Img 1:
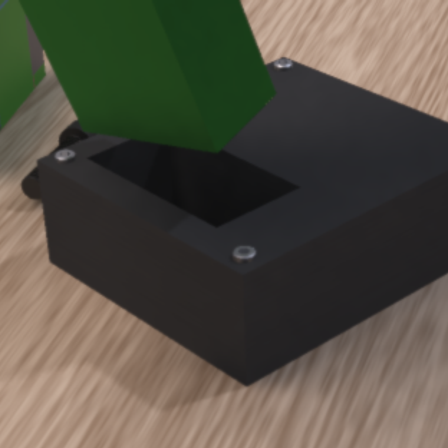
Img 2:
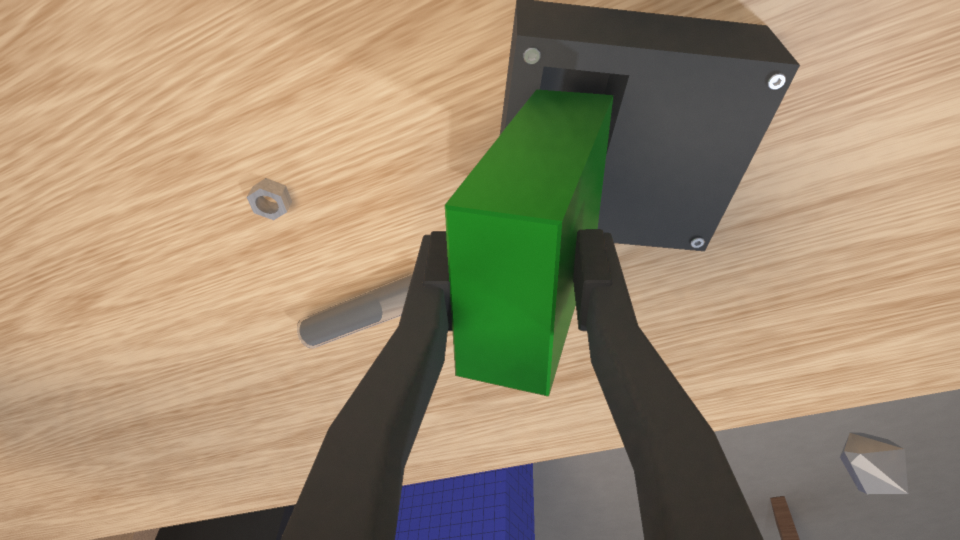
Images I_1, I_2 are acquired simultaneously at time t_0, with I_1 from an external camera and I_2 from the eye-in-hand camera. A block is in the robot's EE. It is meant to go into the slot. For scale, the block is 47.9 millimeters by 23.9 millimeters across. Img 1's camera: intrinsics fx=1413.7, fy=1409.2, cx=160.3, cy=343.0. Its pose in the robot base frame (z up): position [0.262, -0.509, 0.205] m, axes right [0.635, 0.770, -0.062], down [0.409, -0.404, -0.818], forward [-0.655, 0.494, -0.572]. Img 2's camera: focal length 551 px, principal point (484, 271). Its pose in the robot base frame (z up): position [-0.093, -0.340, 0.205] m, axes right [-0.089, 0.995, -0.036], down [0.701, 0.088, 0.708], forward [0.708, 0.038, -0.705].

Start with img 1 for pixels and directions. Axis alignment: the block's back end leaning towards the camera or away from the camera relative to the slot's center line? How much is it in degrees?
4° towards
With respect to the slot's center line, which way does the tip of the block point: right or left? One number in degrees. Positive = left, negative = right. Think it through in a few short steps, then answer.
Tip at (178, 115)
30 mm back along its center line: (132, 13)
If it were straight, that would be at (171, 1)
The difference has a component of 39.0 px left
At about 4.19 px/mm, that's 39.0 / 4.19 = 9.3 mm
Its back end leans asin(9.3 / 30) = 18° that way, so its tip points right
Answer: -18
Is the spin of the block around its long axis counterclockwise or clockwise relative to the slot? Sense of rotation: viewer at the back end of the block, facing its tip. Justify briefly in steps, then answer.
Across its tip, its midline runs from (150, 142) to (205, 89)
Matched to the slot, that would run from (146, 141) to (209, 89)
So it's rolled about 8° counterclockwise
Answer: counterclockwise
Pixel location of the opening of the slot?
(190, 172)
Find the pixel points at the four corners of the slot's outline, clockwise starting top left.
(86, 158), (167, 123), (300, 187), (216, 228)
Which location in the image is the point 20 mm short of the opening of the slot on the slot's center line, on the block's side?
(186, 101)
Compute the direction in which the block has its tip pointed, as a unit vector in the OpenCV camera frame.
[0.37, 0.72, 0.59]
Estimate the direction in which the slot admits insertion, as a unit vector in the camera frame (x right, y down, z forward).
[0.06, 0.82, 0.57]
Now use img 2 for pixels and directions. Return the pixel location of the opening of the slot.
(570, 140)
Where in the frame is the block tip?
(568, 163)
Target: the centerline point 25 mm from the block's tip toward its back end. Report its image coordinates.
(553, 196)
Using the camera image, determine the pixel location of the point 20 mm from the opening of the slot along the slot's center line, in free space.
(575, 173)
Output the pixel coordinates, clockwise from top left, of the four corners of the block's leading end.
(538, 91), (611, 96), (595, 228), (533, 220)
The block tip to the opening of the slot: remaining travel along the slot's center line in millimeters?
16.5 mm
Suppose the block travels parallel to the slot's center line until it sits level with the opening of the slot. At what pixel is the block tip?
(565, 137)
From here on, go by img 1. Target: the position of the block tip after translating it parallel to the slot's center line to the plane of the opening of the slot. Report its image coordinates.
(181, 173)
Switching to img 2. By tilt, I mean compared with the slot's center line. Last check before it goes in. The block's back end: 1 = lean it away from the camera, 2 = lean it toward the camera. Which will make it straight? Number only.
1
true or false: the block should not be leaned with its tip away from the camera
true
